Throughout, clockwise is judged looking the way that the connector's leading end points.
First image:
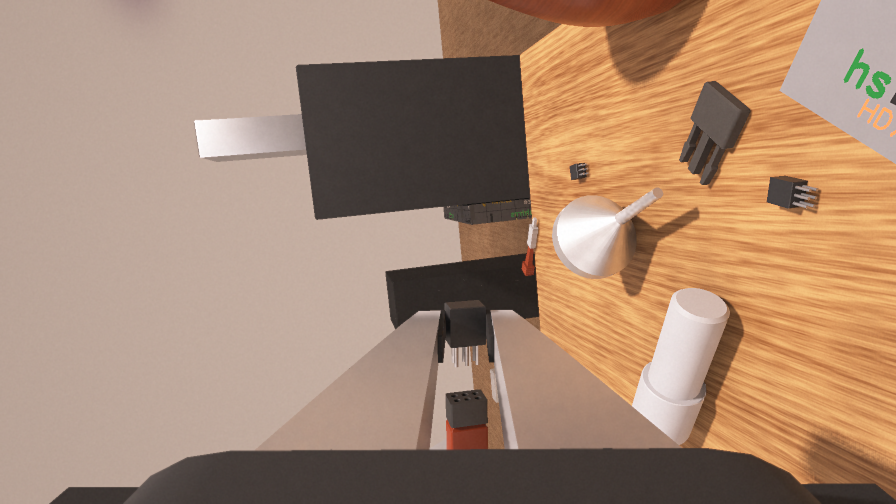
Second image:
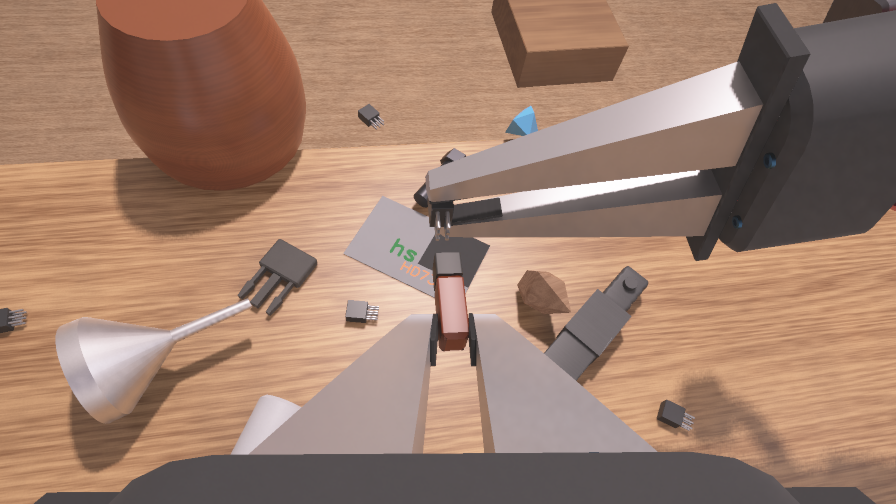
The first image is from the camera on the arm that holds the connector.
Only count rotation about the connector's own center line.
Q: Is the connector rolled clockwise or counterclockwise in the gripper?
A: counterclockwise

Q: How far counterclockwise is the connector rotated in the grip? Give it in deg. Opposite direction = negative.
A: 14
